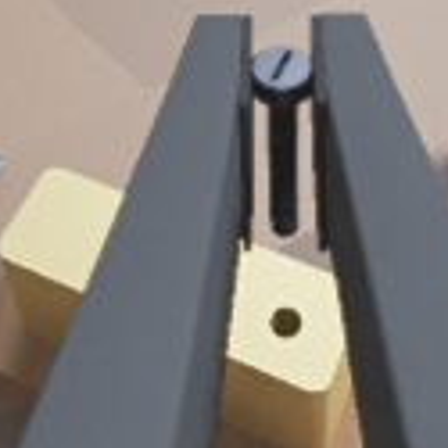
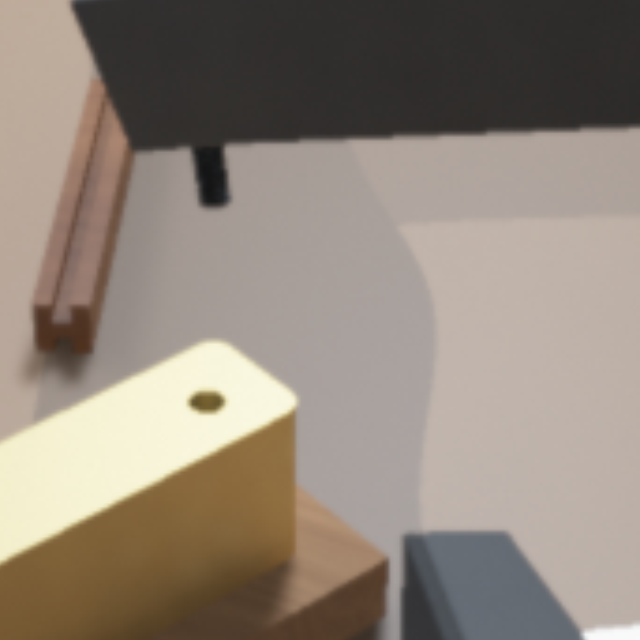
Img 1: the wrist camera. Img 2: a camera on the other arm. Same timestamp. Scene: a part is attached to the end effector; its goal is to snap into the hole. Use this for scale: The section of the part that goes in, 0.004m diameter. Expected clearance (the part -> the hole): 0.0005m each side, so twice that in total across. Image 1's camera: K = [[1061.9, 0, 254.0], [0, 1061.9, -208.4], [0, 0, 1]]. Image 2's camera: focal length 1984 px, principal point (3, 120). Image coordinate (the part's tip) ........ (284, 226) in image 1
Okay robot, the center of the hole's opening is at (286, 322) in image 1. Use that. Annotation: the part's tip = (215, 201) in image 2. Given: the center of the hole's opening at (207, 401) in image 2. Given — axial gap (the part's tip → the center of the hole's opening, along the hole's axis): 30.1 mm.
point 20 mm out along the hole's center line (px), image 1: (284, 252)
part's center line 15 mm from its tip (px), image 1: (283, 147)
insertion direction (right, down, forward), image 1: [0.03, 0.79, 0.61]
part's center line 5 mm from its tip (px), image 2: (209, 164)
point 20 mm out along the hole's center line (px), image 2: (202, 269)
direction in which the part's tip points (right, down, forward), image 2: [0.18, 0.88, 0.44]
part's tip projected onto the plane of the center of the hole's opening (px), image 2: (221, 406)
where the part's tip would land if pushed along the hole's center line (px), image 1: (286, 335)

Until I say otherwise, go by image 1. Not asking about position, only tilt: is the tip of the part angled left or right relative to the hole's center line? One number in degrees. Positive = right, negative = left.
0

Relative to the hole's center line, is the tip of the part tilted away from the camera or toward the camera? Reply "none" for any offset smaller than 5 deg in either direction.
toward

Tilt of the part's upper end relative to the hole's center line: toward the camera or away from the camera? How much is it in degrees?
away, 7 deg

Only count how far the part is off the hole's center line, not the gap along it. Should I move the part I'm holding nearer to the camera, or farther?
I should move it farther.

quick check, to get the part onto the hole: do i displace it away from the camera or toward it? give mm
away from the camera, 2.0 mm

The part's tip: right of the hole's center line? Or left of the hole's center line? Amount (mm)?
right, 0.1 mm
